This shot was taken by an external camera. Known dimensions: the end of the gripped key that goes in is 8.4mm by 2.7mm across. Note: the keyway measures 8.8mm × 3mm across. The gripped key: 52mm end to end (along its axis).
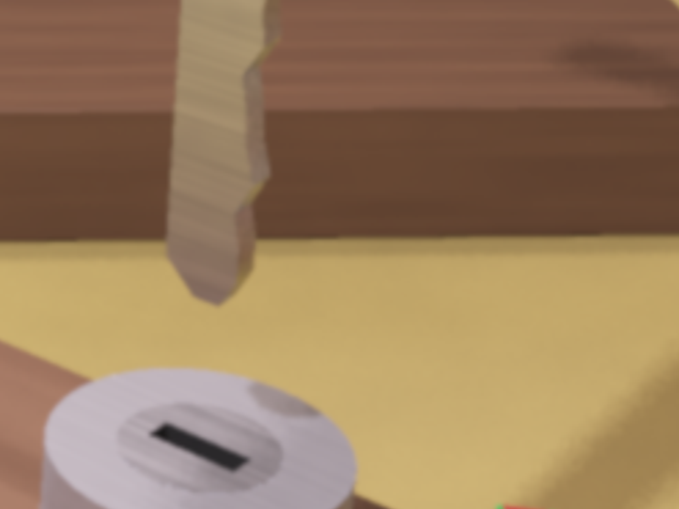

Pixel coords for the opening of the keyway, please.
[199, 447]

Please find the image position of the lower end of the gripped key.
[214, 296]

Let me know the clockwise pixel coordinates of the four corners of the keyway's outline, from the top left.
[147, 435], [166, 422], [252, 459], [233, 473]

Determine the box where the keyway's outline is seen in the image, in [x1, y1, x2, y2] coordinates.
[147, 422, 252, 473]

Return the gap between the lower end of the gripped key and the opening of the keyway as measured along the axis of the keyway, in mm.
14

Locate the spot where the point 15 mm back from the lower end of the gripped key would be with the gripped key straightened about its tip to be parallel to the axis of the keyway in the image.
[229, 137]

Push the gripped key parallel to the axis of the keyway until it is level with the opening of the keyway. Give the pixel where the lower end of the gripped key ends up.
[200, 438]

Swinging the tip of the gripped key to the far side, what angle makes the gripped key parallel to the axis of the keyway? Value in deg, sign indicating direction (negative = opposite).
-2.0

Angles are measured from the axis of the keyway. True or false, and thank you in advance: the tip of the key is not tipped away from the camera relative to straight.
False

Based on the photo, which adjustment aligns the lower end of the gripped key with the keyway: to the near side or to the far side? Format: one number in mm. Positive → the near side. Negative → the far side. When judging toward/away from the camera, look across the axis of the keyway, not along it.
2

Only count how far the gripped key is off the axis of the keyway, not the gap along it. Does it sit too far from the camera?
Yes.

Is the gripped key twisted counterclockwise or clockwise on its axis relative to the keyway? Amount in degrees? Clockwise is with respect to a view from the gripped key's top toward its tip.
0.0 degrees

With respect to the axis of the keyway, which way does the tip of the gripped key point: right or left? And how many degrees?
1.1 degrees right

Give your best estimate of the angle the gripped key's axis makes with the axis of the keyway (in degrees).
2.3
